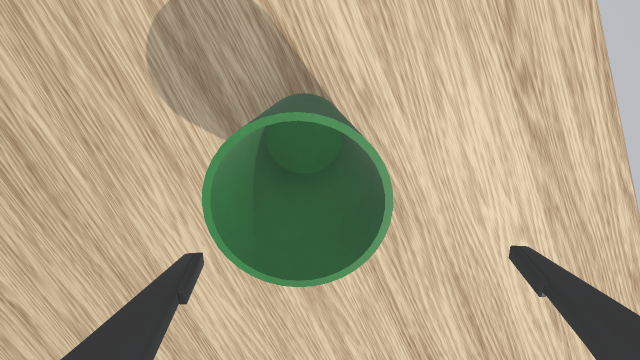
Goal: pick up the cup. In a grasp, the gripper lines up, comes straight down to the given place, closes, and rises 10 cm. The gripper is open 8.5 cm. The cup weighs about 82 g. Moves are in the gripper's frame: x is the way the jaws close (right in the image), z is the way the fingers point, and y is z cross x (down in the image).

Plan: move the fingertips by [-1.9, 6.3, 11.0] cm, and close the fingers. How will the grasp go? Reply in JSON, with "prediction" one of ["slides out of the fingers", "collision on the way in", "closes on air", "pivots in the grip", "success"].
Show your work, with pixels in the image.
Open fingertips: [229, 253] and [380, 250]
Their height above the table: 6.5 cm
Way in: clear.
Between the pads: nothing. They close 0.6 cm to the side of it.
Answer: {"prediction": "closes on air"}

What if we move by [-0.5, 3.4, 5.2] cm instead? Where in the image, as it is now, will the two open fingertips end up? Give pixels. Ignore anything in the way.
[231, 262] and [435, 258]

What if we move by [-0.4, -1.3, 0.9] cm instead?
[191, 200] and [487, 194]
